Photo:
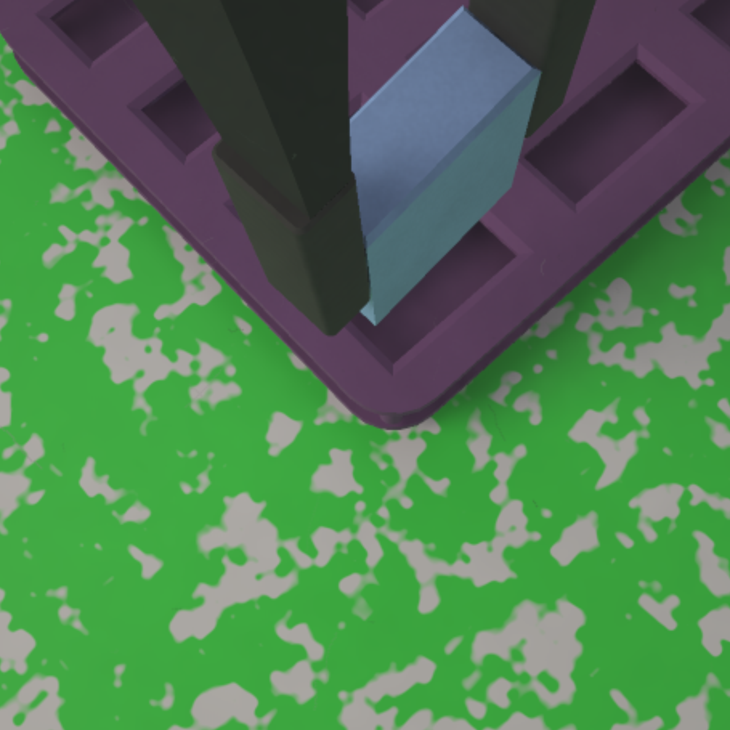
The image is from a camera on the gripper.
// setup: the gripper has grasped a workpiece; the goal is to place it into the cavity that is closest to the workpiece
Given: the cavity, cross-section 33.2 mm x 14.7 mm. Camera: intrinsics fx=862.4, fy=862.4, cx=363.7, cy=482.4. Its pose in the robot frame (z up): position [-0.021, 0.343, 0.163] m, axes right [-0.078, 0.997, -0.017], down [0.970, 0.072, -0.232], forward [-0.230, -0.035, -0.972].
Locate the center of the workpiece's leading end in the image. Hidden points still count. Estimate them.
(413, 231)
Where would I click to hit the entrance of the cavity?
(430, 280)
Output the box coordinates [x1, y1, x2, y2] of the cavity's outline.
[340, 202, 519, 362]
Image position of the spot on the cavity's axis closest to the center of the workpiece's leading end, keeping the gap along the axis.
(438, 217)
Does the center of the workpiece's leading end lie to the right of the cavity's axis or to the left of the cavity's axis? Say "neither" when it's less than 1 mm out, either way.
Left
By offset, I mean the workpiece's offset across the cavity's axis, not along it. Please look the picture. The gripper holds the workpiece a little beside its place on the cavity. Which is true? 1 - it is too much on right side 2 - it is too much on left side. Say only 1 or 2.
2
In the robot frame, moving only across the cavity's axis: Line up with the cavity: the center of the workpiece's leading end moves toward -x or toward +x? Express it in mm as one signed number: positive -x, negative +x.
2.8
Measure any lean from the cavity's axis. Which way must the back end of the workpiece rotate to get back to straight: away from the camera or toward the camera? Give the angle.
Away from the camera, 7°
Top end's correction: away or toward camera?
away
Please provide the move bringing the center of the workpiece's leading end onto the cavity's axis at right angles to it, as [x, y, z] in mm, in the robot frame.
[-2.8, 4.0, 0.0]
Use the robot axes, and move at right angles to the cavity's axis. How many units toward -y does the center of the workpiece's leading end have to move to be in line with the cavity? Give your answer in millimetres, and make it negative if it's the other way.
-4.0
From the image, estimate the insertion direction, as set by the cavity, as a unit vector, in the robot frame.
[0.00, 0.00, -1.00]
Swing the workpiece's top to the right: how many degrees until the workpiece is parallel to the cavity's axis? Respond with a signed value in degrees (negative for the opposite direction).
1
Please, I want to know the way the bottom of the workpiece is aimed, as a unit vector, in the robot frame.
[-0.12, 0.02, -0.99]
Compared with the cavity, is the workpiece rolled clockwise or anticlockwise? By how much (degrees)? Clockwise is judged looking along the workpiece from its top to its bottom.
3° anticlockwise
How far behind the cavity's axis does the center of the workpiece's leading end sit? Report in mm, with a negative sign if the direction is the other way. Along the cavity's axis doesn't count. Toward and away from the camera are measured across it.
-2.9
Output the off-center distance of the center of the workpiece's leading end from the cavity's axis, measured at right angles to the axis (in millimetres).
4.8
